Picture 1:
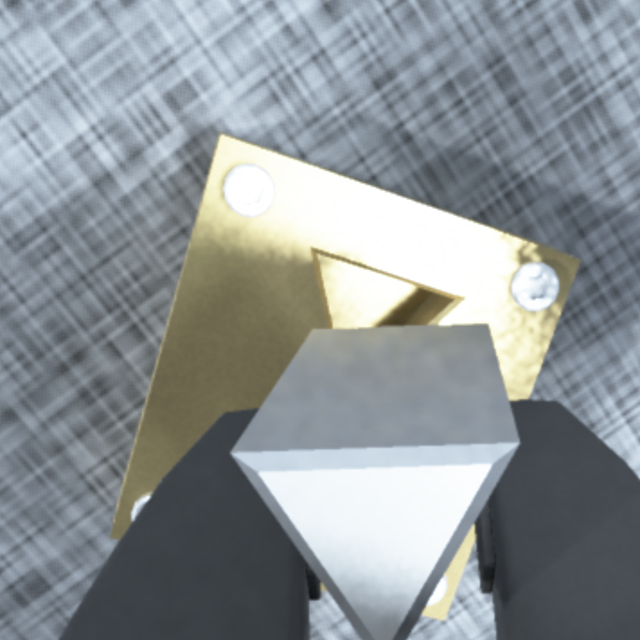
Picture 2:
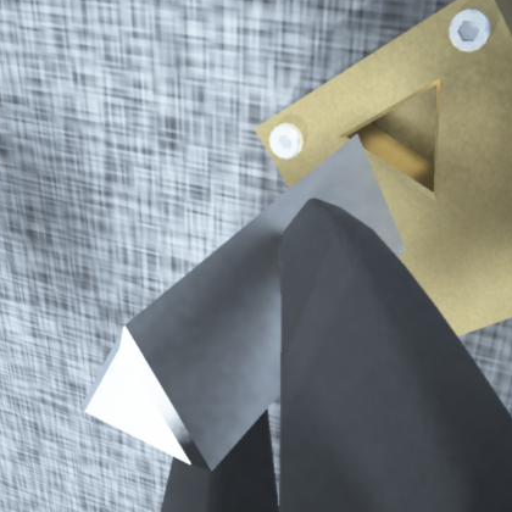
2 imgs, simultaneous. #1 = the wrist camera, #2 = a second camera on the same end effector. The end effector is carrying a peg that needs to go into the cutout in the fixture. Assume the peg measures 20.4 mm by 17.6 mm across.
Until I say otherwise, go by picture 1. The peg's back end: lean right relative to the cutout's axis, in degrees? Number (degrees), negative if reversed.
-11

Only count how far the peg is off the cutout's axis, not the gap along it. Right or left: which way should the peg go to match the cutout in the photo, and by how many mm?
Right, 1 mm

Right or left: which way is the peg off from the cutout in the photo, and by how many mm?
Left, 1 mm

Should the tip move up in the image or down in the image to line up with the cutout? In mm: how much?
1 mm up

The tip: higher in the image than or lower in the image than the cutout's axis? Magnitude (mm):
1 mm lower

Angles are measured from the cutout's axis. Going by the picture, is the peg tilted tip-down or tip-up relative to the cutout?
tip-down

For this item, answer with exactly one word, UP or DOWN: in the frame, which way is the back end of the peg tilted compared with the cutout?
UP

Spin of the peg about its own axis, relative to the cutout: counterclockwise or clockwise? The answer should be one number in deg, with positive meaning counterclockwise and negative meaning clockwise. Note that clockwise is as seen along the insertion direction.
21
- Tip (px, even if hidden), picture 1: (403, 374)
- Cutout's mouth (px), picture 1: (374, 318)
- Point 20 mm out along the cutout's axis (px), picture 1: (396, 348)
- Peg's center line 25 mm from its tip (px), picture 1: (394, 425)
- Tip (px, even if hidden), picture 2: (355, 197)
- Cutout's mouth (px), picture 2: (403, 140)
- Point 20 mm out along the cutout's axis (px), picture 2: (371, 172)
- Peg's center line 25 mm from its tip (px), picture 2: (275, 273)
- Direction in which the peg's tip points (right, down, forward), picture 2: [0.52, -0.55, 0.65]
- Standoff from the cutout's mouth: 29 mm
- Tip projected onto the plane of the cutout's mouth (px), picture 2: (405, 146)
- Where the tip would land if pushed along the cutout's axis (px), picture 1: (370, 326)
